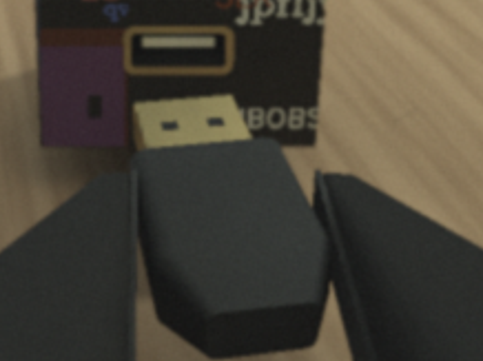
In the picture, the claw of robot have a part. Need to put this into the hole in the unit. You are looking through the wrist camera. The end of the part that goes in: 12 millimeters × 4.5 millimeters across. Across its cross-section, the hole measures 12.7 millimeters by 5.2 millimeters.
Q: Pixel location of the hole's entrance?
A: (178, 50)
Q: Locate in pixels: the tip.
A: (182, 114)
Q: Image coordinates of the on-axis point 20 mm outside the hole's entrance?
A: (185, 134)
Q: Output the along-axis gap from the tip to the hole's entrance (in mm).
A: 14.0
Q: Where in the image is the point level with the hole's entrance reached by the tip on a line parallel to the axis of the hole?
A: (178, 58)
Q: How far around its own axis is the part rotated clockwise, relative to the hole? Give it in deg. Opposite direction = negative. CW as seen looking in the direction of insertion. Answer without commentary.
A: 0
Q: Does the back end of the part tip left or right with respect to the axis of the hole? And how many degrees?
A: 9° right
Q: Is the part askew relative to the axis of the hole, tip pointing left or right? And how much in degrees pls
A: 9° left
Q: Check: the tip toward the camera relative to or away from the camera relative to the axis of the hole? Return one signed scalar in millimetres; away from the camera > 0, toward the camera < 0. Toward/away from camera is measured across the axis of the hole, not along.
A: 1.1
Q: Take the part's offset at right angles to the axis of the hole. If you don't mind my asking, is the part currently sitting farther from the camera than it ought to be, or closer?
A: farther
